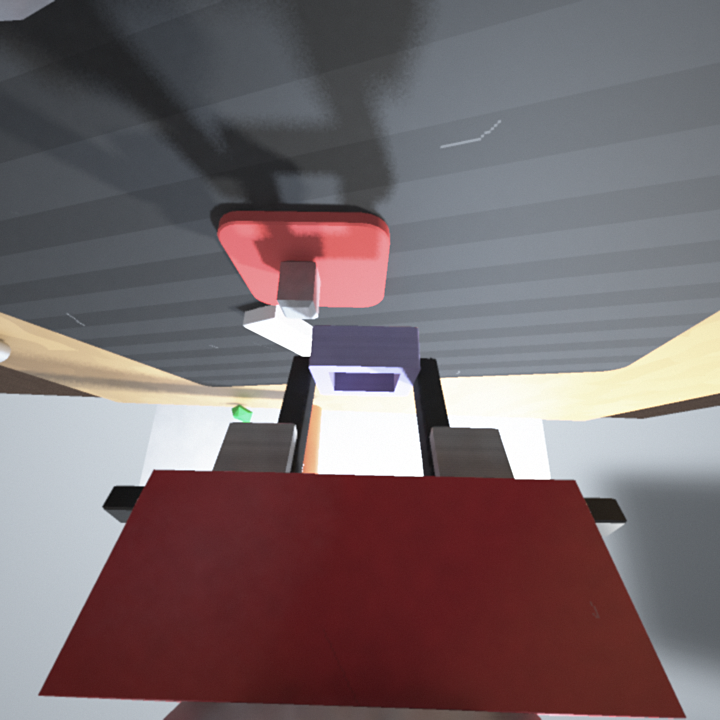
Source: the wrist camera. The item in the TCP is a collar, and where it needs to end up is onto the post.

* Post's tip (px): (297, 313)
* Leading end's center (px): (365, 346)
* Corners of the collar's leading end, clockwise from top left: (311, 324), (419, 326), (406, 363), (323, 361)
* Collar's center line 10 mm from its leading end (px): (364, 372)
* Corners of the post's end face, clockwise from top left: (282, 307), (308, 307), (312, 319), (287, 318)
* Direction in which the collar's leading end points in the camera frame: [0.02, -0.94, 0.35]
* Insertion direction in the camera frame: [0.03, -0.95, 0.32]
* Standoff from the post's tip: 15 mm
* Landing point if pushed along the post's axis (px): (365, 309)
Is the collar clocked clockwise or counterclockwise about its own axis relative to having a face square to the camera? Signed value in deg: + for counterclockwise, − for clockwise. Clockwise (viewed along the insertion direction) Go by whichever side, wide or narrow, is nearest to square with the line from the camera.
0
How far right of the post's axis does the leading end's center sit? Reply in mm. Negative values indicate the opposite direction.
26
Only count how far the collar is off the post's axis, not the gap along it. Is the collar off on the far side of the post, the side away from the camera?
No
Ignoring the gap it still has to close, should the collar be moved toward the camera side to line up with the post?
No
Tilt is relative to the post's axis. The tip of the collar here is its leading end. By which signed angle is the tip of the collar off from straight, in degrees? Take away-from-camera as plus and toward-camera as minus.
+2°
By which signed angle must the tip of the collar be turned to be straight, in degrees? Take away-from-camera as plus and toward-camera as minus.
-2°
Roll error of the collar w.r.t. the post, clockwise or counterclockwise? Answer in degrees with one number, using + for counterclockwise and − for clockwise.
0
